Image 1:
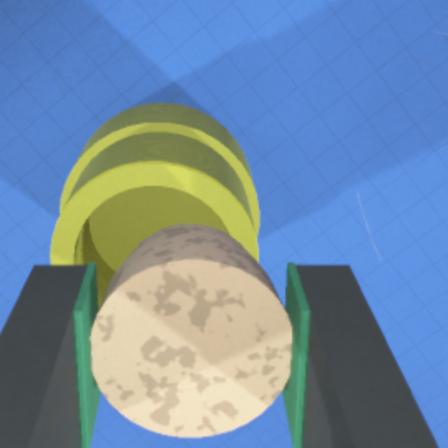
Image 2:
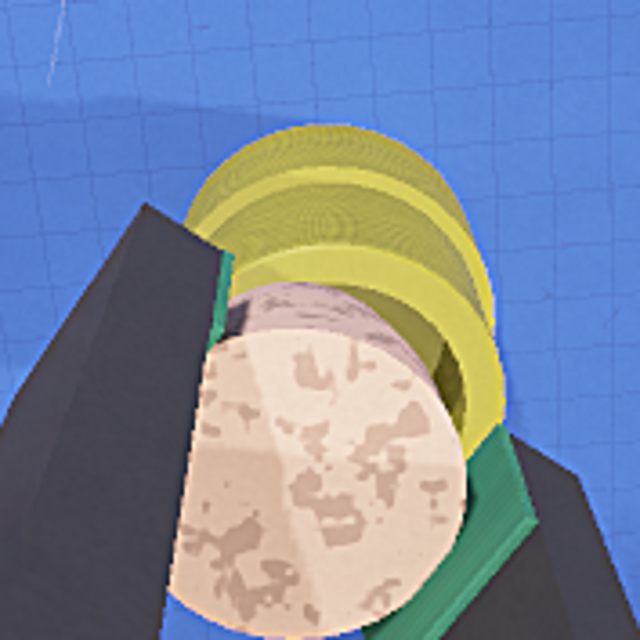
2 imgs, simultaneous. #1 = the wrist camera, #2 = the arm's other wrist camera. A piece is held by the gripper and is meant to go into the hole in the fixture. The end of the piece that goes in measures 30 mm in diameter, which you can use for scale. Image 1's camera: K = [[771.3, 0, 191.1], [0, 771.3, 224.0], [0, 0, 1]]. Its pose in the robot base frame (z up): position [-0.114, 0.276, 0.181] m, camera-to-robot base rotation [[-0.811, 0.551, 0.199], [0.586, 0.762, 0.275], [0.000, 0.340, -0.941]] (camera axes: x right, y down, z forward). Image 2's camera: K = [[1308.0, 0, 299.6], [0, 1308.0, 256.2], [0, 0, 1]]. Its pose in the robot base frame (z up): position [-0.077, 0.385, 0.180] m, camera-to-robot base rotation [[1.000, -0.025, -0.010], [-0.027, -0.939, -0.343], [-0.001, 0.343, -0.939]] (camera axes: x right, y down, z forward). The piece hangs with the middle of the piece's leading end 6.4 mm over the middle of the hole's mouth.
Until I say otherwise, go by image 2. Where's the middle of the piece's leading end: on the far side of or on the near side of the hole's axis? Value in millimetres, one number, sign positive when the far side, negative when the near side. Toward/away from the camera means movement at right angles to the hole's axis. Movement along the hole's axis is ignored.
-5.5
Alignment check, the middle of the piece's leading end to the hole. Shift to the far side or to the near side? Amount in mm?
5.5 mm to the far side
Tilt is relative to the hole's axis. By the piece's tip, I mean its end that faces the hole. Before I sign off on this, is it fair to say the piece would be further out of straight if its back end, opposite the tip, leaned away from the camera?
No
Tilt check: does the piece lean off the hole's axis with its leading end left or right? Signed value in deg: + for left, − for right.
0
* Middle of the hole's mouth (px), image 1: (154, 263)
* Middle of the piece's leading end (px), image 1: (189, 286)
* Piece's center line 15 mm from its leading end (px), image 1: (191, 327)
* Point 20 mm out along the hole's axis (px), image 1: (149, 309)
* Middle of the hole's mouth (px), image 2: (332, 408)
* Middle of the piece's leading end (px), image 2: (294, 390)
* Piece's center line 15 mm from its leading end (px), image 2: (293, 452)
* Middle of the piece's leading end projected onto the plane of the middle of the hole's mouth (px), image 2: (294, 365)
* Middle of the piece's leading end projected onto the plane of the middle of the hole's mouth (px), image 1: (189, 272)
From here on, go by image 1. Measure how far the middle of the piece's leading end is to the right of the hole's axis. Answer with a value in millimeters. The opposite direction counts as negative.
+6.8
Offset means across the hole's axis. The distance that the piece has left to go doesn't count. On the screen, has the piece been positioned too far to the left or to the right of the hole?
It has been positioned too far to the right.
